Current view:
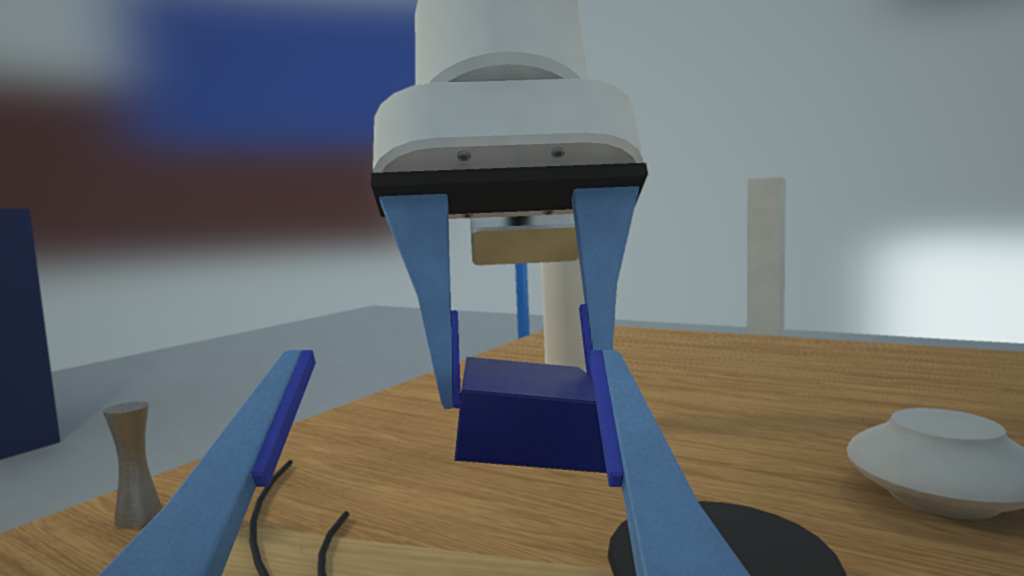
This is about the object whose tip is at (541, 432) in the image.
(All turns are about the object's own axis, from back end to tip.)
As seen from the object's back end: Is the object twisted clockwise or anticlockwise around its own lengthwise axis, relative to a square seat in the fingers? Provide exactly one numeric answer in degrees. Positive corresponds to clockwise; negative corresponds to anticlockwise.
-8
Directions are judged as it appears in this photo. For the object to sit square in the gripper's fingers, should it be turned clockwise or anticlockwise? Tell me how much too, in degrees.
Anticlockwise, 8 deg
